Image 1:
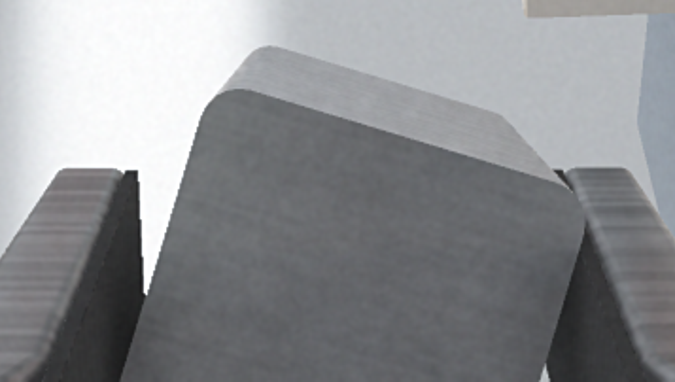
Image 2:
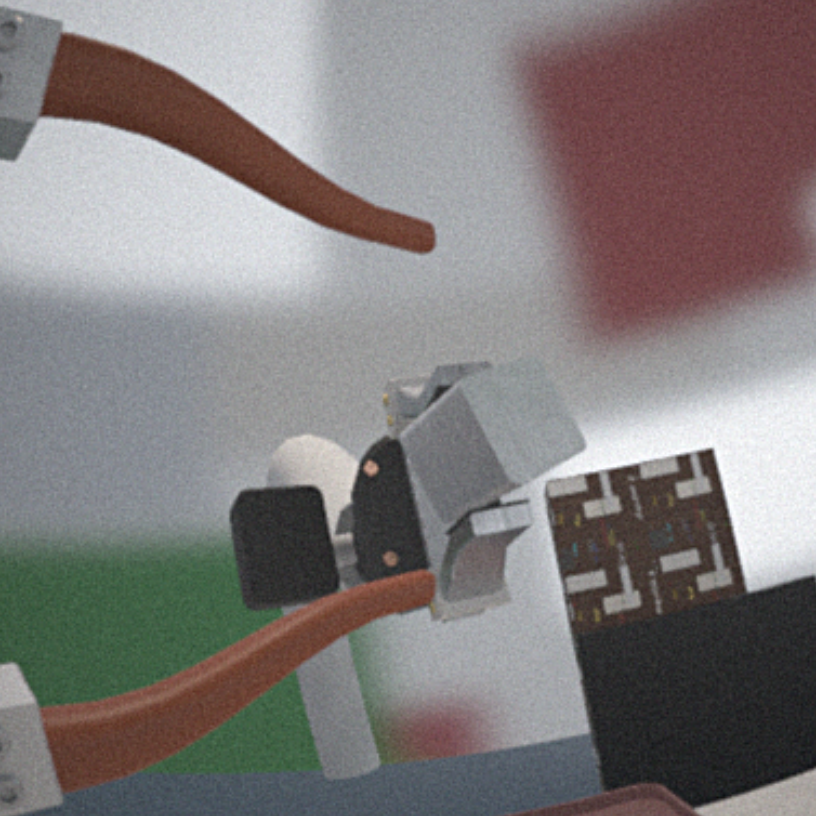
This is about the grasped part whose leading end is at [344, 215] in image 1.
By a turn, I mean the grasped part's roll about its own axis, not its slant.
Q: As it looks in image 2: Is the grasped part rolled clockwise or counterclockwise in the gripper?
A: counterclockwise
